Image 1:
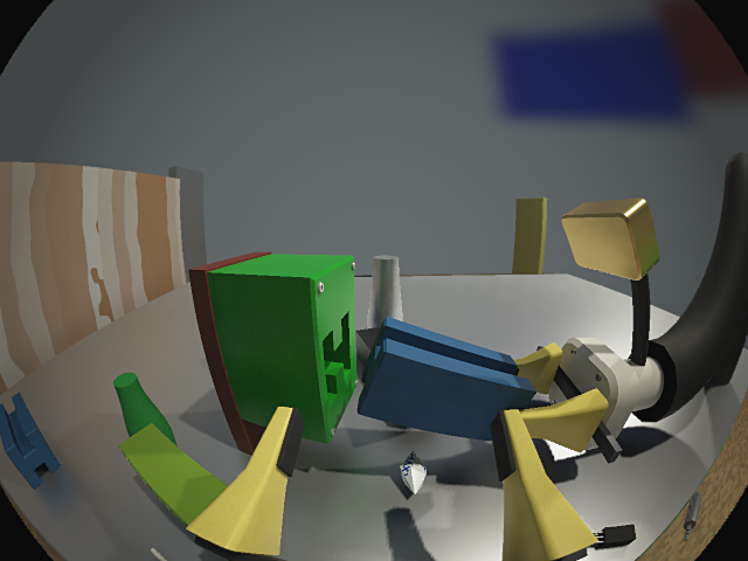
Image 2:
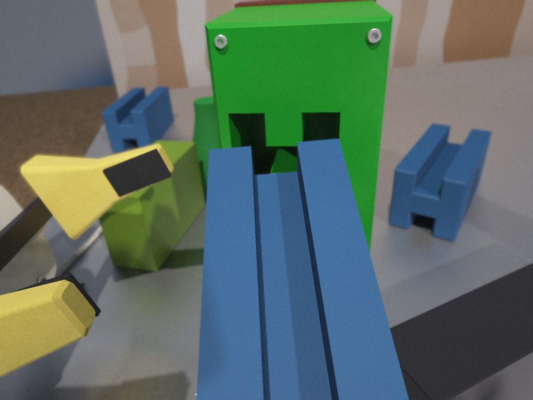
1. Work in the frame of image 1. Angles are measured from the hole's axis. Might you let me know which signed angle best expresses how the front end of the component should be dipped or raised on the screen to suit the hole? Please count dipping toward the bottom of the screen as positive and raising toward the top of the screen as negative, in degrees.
+11°
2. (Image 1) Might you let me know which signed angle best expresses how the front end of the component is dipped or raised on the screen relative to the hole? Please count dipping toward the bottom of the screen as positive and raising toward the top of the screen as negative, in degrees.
-11°
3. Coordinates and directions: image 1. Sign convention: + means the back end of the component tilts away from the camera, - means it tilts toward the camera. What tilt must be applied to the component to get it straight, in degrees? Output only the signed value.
-18
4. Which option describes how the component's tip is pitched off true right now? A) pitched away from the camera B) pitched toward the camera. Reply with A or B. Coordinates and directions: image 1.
B
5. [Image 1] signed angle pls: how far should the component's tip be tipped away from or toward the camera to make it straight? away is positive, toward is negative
+18°
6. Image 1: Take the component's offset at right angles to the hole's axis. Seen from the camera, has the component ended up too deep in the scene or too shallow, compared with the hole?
Too shallow
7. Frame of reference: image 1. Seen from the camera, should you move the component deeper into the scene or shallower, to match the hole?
Deeper
